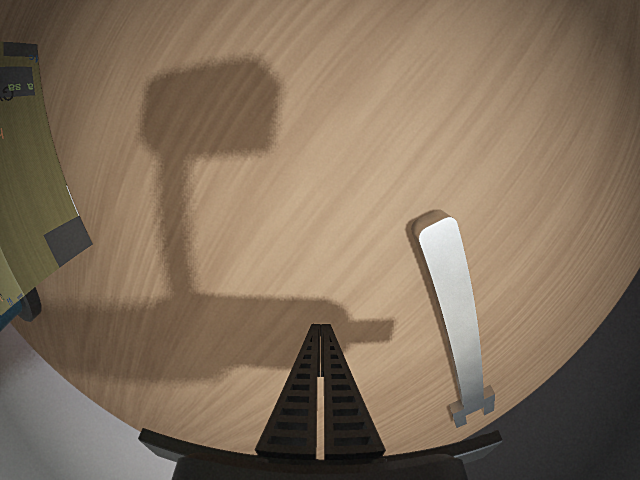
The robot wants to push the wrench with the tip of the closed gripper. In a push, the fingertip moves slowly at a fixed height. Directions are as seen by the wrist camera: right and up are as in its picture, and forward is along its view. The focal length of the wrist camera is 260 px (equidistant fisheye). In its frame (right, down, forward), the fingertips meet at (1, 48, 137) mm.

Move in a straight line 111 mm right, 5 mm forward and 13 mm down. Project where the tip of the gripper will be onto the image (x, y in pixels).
(486, 330)

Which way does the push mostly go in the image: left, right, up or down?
right

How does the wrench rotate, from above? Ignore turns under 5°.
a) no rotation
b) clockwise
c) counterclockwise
b

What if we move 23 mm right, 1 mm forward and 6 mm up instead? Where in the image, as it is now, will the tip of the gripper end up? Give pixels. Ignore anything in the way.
(362, 315)

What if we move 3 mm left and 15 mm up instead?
(315, 300)
